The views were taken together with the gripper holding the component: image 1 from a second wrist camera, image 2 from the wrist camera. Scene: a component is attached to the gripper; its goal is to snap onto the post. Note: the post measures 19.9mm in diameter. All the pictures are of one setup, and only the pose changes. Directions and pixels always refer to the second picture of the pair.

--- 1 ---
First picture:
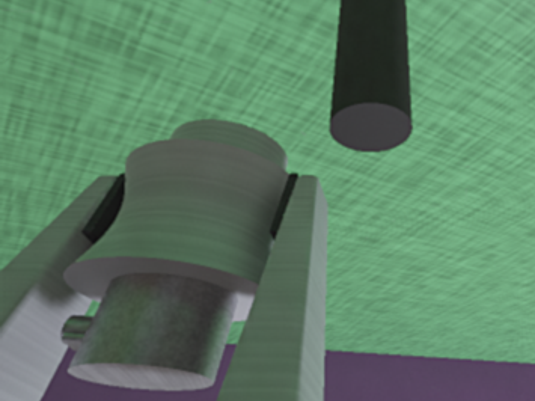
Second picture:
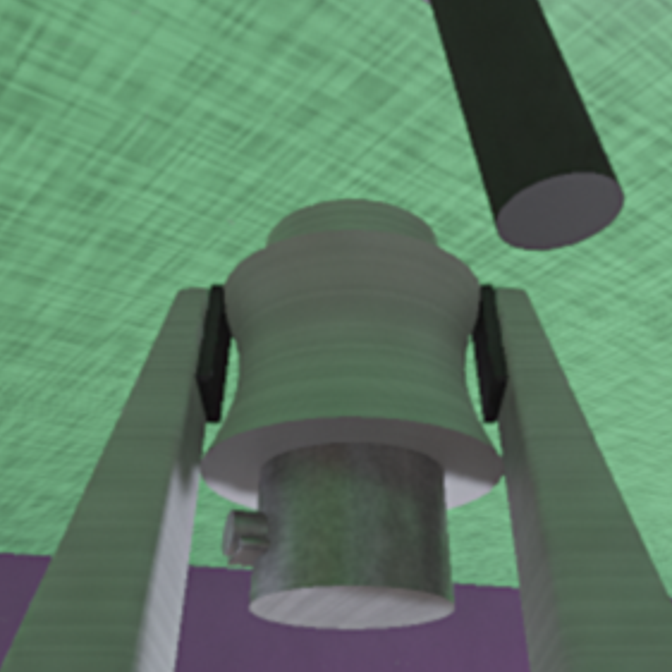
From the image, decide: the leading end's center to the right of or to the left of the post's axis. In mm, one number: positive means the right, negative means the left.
-31.3

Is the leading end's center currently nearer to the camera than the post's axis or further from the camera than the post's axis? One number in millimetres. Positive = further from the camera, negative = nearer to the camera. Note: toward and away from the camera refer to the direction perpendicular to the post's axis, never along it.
-8.0
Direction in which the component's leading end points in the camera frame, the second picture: [0.00, -0.76, 0.65]

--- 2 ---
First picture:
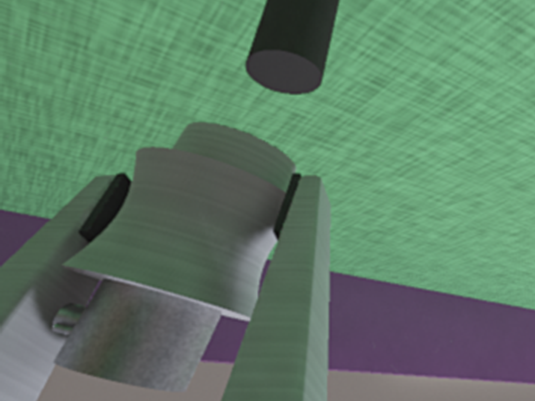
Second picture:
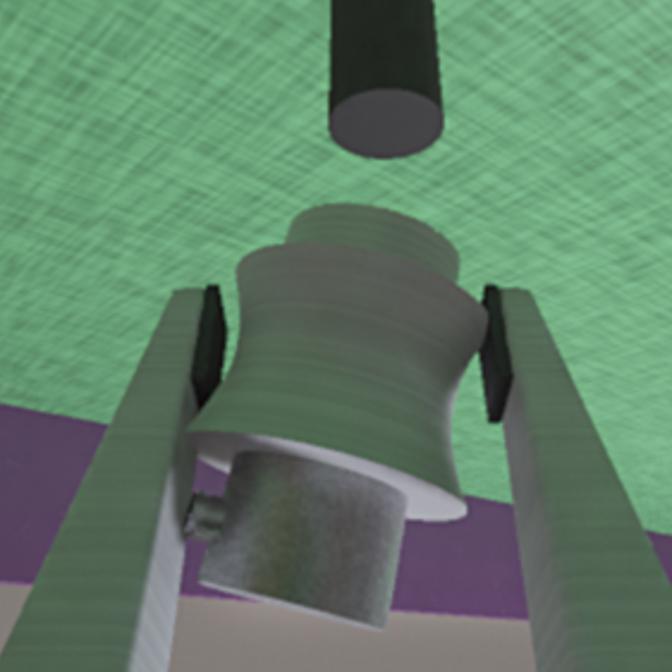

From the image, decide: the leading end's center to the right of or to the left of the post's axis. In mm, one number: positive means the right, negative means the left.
-2.4

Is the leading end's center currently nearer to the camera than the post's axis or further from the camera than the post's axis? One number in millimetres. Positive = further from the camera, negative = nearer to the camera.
-4.7
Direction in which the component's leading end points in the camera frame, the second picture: [0.22, -0.82, 0.53]

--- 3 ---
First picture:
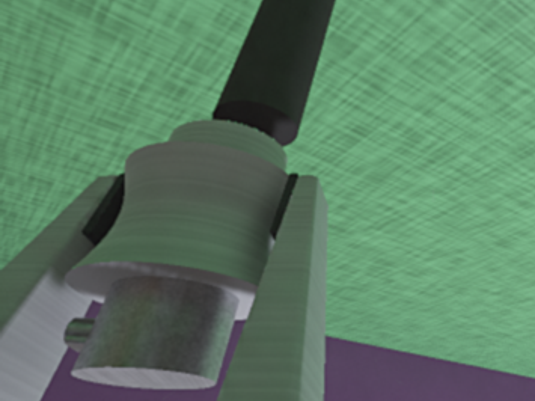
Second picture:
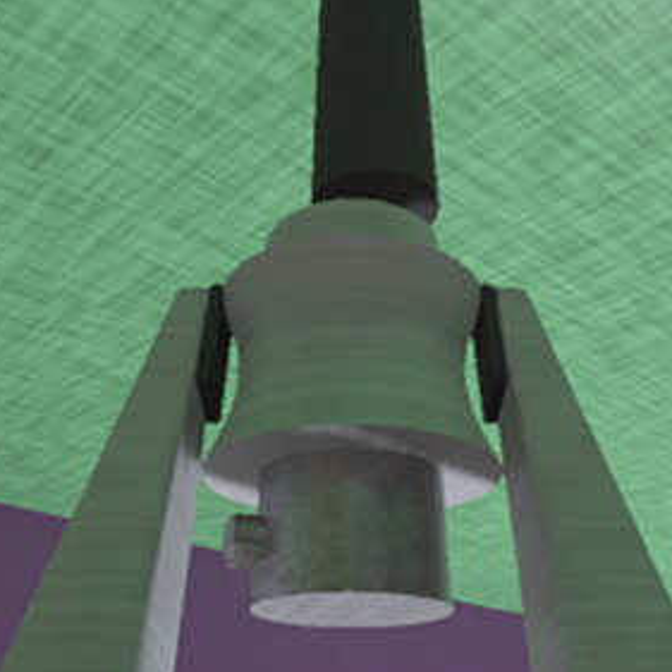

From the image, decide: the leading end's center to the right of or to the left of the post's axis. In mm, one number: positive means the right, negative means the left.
-3.5

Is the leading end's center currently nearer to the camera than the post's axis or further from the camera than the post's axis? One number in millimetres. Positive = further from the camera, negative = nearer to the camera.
-0.4
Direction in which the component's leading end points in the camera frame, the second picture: [0.00, -0.78, 0.63]

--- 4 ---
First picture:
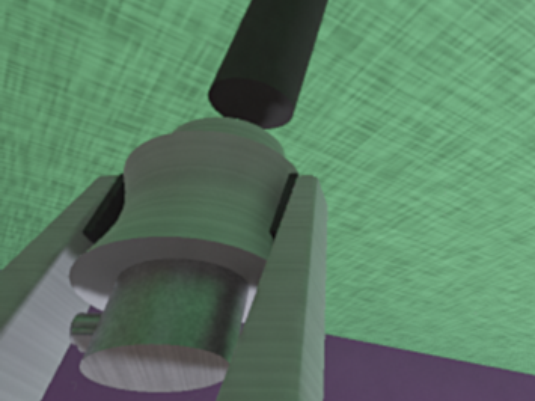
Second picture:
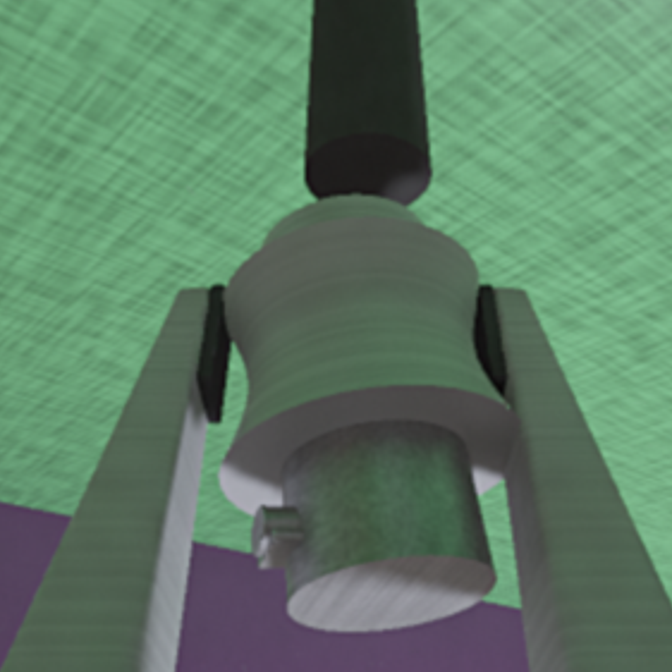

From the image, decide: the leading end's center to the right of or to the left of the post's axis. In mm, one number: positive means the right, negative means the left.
-3.4

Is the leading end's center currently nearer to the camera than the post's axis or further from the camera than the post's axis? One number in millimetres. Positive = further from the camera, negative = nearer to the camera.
4.1
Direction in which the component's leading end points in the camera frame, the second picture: [-0.11, -0.68, 0.72]
